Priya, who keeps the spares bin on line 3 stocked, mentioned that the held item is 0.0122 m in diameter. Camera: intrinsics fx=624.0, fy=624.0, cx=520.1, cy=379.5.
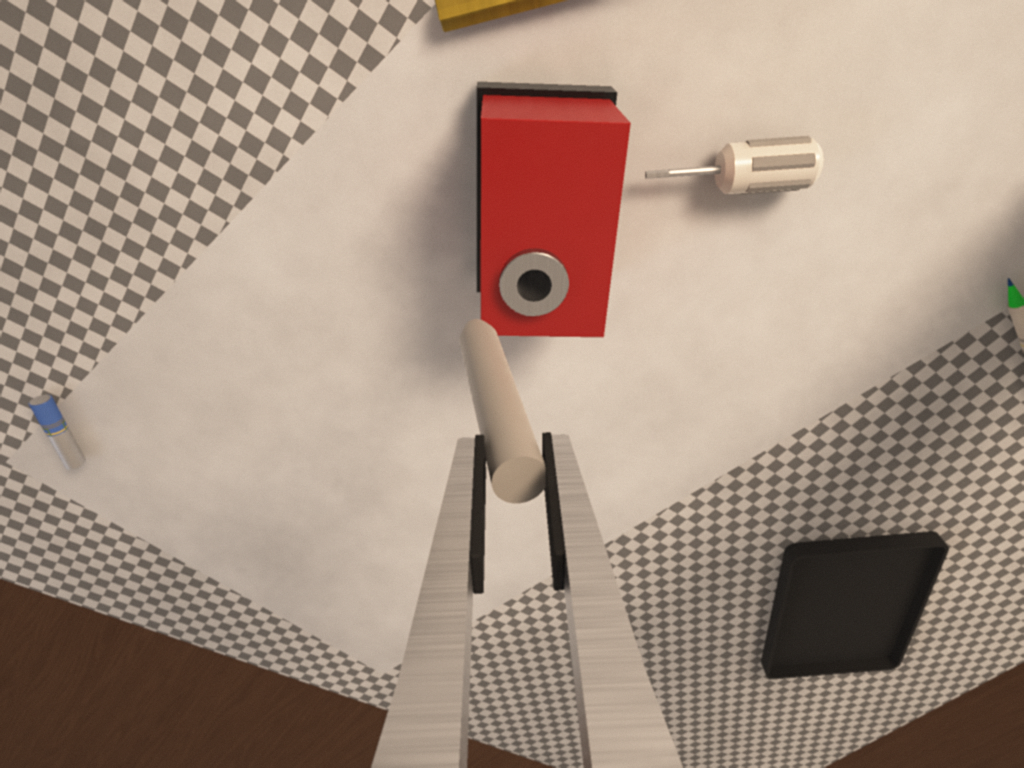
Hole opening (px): (534, 285)
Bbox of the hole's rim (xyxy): [516, 269, 551, 301]
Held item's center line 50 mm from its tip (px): (498, 407)
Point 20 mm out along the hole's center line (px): (537, 309)
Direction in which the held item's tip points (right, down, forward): [-0.18, -0.46, 0.87]
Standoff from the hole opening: 36.1 mm
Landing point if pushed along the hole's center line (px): (478, 284)

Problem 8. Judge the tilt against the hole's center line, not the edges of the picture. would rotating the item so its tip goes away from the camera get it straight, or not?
no

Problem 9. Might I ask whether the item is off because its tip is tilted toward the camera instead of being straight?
No

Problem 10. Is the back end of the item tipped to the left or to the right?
right

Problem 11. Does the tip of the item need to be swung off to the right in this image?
Yes.
